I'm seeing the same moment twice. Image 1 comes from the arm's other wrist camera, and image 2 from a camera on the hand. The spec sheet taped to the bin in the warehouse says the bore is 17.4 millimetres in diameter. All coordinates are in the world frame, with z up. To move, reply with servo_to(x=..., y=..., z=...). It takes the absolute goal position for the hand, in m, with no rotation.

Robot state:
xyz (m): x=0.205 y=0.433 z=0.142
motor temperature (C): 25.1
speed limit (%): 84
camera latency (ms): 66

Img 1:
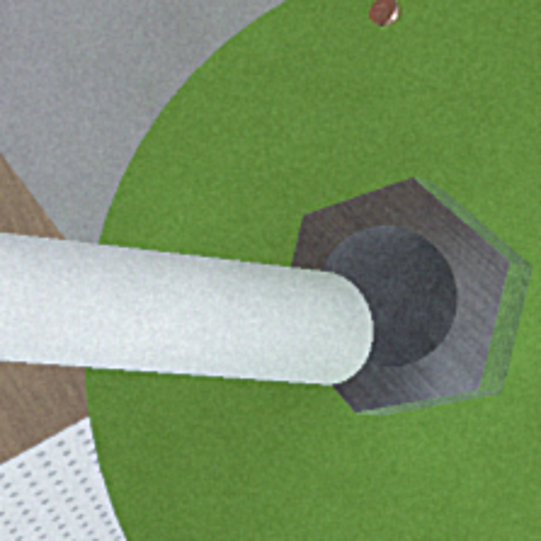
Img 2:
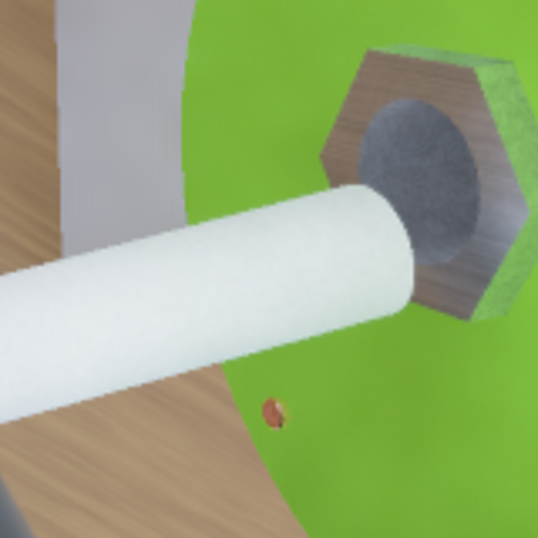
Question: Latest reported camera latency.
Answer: 66 ms
